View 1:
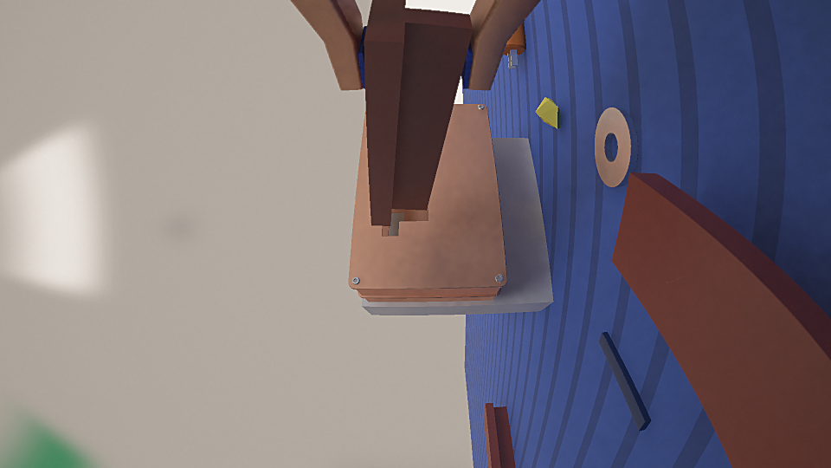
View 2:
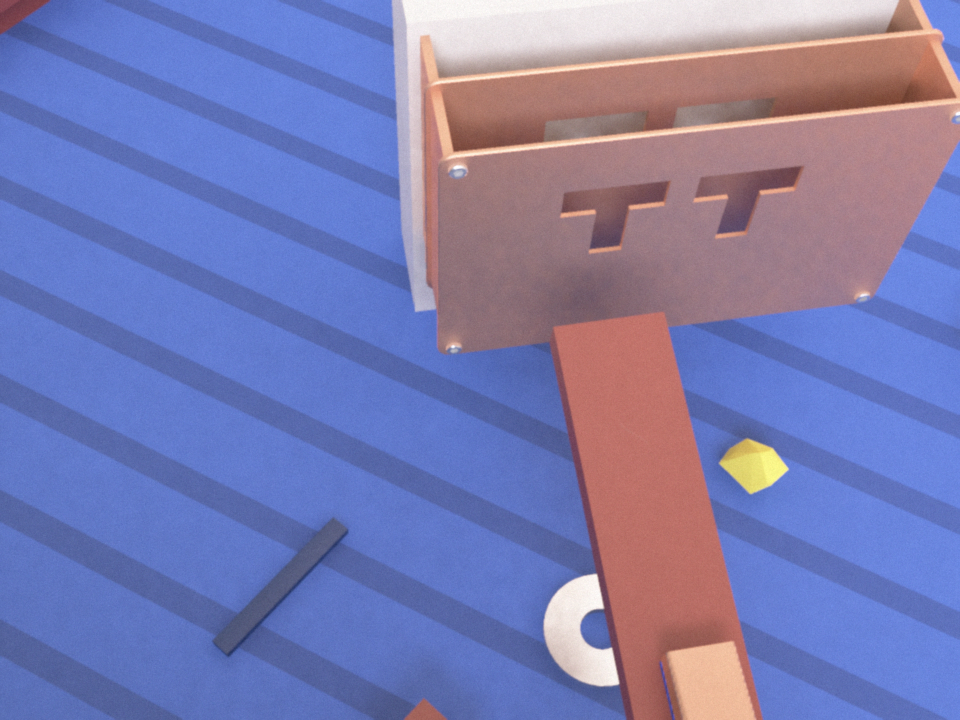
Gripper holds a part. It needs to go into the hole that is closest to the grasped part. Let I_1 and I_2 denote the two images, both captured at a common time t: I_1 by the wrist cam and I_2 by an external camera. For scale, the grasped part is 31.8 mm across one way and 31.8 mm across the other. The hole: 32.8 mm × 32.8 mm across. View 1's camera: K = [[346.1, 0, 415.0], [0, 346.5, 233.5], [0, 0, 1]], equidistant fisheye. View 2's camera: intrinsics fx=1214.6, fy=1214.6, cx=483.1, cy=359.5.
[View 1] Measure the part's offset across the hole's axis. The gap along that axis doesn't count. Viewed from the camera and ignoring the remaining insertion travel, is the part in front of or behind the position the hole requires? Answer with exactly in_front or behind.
in_front
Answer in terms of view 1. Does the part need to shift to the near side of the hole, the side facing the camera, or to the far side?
far
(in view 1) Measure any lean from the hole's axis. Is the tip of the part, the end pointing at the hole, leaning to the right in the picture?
No
